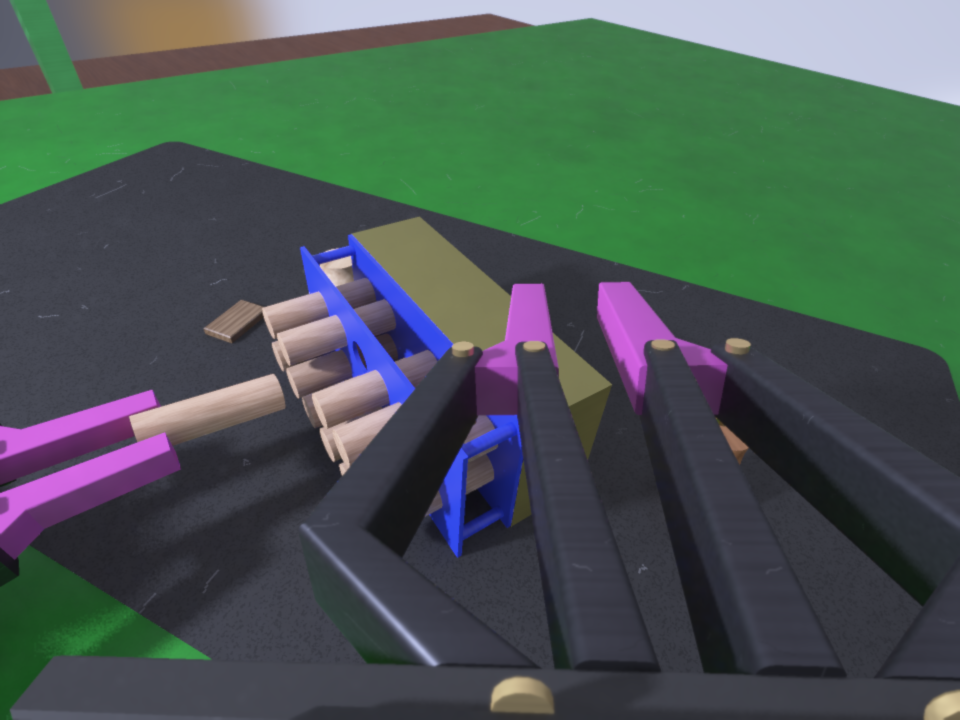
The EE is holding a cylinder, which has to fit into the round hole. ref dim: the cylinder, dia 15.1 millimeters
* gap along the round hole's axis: 0.0361 m
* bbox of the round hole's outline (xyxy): [352, 340, 367, 373]
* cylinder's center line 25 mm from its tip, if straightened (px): (214, 415)
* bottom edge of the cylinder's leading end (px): (284, 408)
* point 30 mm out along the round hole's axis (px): (292, 381)
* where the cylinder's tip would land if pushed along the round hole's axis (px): (360, 361)
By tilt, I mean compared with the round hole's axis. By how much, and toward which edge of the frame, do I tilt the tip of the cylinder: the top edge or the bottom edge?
3° toward the top edge
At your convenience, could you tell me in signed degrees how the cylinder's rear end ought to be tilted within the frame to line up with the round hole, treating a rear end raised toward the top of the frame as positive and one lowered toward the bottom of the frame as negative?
-3°
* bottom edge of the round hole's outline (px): (365, 373)
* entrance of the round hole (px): (359, 357)
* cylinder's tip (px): (278, 391)
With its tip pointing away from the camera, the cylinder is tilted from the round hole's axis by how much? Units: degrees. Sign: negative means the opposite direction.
5
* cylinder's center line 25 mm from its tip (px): (213, 411)
